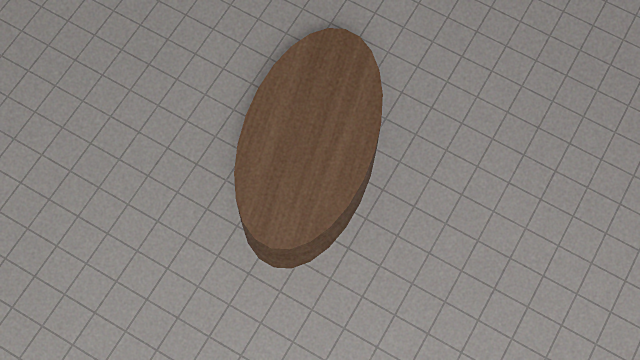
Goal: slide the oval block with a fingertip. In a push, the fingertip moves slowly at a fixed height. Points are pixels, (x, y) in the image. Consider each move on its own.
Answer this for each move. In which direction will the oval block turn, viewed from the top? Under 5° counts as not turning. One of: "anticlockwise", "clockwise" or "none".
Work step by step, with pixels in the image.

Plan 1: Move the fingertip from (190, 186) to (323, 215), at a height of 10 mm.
Center of mass: (309, 146)
Looking along the push, its line passes 30 mm right of the center of mass.
Pushing on the right turns it counterclockwise.
Answer: anticlockwise

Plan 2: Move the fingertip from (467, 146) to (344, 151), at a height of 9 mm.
Center of mass: (309, 146)
Looking along the push, its line passes 1 mm left of the center of mass.
That leaves almost no lever to turn it.
Answer: none

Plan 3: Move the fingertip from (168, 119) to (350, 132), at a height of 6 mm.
Center of mass: (309, 146)
Looking along the push, its line passes 13 mm left of the center of mass.
Pushing on the left turns it clockwise.
Answer: clockwise

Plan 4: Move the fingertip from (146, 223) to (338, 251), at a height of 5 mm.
Center of mass: (309, 146)
Looking along the push, its line passes 45 mm right of the center of mass.
Pushing on the right turns it counterclockwise.
Answer: anticlockwise

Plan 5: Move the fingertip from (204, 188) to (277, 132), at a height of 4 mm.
Center of mass: (309, 146)
Looking along the push, its line passes 19 mm left of the center of mass.
Pushing on the left turns it clockwise.
Answer: clockwise

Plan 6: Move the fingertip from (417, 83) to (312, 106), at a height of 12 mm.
Center of mass: (309, 146)
Looking along the push, its line passes 21 mm right of the center of mass.
Pushing on the right turns it counterclockwise.
Answer: anticlockwise
